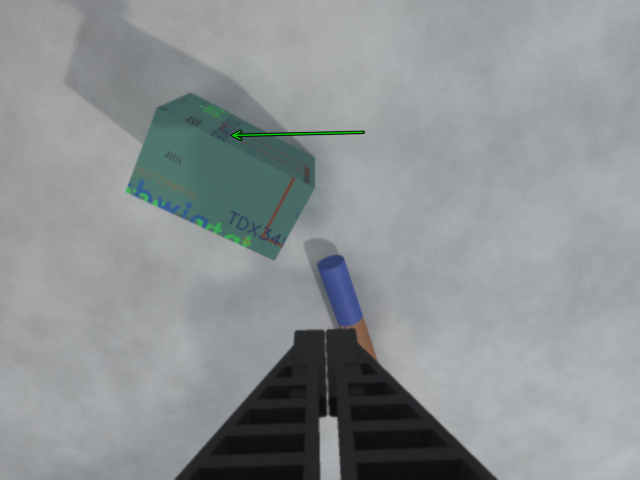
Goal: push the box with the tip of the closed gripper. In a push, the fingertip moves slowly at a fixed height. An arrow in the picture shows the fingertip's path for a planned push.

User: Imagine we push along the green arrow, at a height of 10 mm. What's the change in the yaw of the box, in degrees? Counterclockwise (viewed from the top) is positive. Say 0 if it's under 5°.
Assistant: 17

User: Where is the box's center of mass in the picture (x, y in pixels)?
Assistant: [230, 172]
